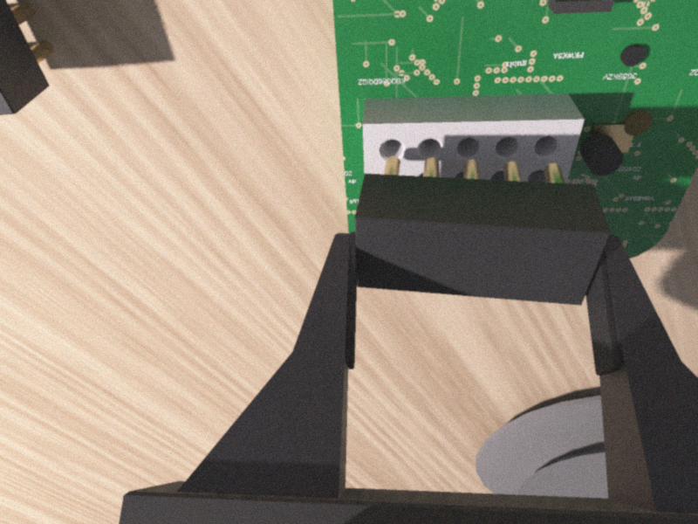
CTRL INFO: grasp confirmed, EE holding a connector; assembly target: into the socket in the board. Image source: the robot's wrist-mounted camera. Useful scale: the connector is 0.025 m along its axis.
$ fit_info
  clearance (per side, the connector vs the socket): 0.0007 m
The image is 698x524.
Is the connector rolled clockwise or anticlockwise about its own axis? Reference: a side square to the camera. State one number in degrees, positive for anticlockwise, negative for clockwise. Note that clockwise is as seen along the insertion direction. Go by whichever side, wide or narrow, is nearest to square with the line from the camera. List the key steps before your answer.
Across its leading end, its midline runs from (385, 178) to (555, 187)
Square to the camera, that would run from (386, 188) to (557, 175)
So it's rolled about 9° clockwise
Final answer: -9
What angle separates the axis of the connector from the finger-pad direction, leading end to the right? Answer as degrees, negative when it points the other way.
5
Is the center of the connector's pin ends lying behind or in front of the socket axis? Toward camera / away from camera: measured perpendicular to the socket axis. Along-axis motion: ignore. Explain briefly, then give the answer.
Leading end at (468, 182), socket at (466, 165)
Gap along the axis ≈ 4.8 mm
Pushed straight in, it lands at (466, 170)
Its miss has a component of 4.7 px away from the viewer
Scale that way ≈ 3.91 px/mm
Offset = 4.7 / 3.91 = 1.2 mm
Final answer: Behind
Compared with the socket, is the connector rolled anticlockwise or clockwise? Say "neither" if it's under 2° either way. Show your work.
Across its leading end, its midline runs from (385, 178) to (555, 187)
Matched to the socket, that would run from (385, 179) to (555, 185)
So it's rolled about 1° clockwise
Final answer: neither
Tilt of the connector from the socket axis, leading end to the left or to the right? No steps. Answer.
Right
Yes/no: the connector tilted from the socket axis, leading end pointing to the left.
No
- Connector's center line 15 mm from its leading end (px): (470, 227)
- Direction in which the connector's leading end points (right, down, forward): [0.15, -0.68, 0.72]
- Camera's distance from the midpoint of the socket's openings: 11.4 cm
